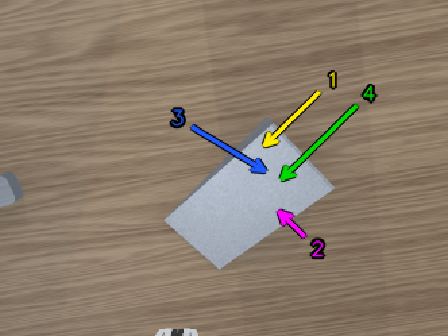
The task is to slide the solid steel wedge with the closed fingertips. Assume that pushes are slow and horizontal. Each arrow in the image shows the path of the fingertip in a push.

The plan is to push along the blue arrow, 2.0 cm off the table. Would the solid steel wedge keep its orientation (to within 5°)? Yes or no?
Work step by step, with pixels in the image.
The push goes from [193, 127] to [264, 170].
In the image, it goes mostly right.
The center of mass is at [257, 187].
The push's line passes above the center of mass.
Pushing right, above the center of mass, turns it clockwise.
Answer: No
